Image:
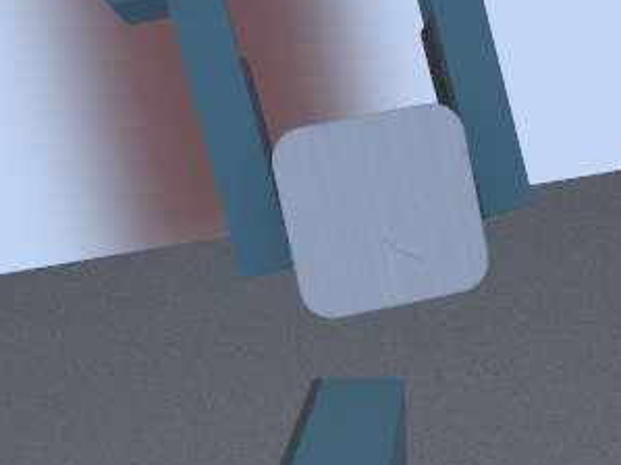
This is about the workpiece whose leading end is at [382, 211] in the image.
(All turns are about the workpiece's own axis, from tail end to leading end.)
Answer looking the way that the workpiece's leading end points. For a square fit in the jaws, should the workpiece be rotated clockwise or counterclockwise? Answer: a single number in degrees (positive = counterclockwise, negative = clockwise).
-3

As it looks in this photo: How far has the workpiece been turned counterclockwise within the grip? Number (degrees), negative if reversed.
-3

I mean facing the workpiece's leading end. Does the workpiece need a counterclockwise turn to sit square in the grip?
Yes

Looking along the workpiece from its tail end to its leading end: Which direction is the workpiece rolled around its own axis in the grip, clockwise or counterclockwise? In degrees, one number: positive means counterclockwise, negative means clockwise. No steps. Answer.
3
